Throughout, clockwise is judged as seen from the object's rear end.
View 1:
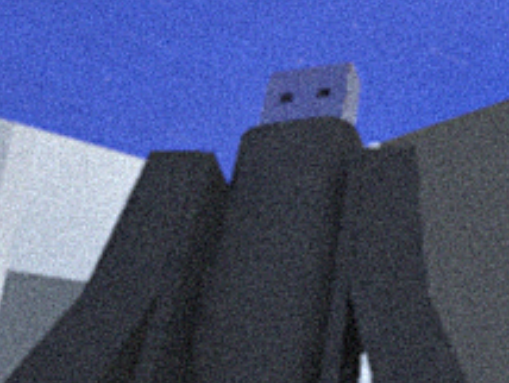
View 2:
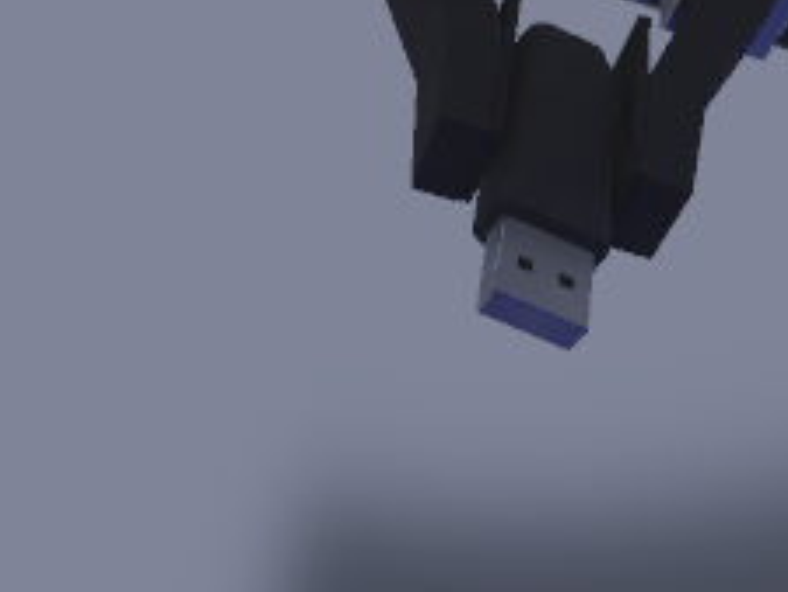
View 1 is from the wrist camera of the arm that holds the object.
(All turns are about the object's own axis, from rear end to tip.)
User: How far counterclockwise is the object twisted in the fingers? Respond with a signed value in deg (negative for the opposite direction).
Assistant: 10
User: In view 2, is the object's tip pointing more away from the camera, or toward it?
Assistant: Toward
